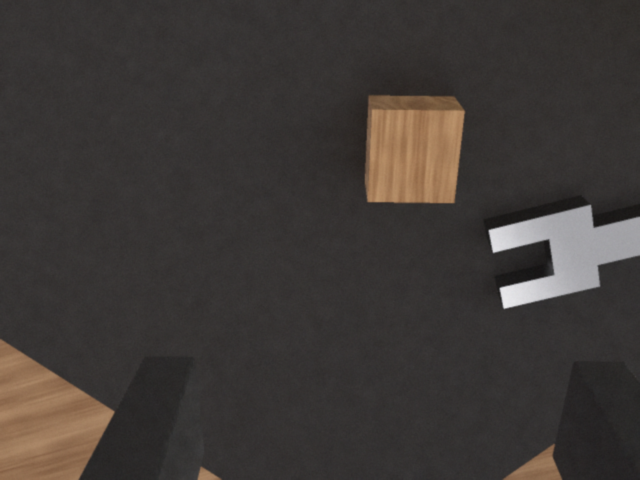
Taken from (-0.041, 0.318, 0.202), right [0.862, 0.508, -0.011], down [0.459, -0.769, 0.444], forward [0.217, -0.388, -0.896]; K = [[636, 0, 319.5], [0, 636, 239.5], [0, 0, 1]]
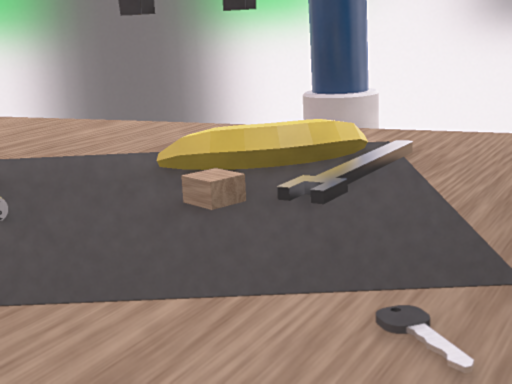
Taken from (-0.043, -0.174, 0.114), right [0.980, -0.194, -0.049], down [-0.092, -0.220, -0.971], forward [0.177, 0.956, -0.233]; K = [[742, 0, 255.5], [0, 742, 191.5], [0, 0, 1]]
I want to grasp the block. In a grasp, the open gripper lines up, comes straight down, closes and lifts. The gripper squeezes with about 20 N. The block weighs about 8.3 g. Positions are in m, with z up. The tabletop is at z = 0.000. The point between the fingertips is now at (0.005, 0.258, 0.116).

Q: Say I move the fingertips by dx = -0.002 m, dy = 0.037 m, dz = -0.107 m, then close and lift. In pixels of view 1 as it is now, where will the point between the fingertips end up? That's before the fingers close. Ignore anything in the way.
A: (415, 84)

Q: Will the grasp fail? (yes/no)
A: no
